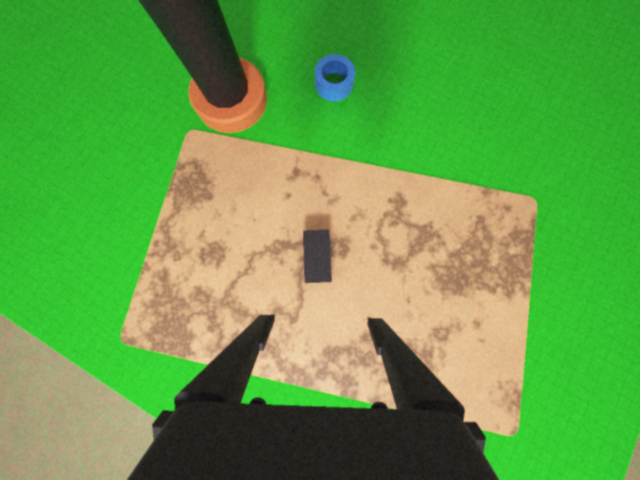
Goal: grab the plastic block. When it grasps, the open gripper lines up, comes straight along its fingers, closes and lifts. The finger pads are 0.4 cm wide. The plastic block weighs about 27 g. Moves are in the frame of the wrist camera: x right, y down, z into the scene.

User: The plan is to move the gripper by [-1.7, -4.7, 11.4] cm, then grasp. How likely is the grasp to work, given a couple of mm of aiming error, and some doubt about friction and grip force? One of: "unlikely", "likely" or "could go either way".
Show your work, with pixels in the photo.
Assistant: Open fingertips: [278, 237] and [329, 238]
Their height above the table: 3.7 cm
Way in: clear.
Between the pads: nothing. They close 1.8 cm short of it.
Answer: unlikely
